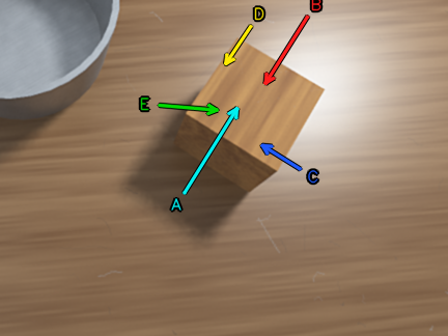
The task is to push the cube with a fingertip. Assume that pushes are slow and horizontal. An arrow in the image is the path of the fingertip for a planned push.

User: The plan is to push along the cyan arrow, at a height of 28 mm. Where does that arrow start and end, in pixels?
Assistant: From (184, 192) to (236, 108)

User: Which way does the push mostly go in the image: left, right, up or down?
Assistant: up

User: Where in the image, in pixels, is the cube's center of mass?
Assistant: (243, 118)

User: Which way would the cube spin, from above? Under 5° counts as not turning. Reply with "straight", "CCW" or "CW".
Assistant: CW
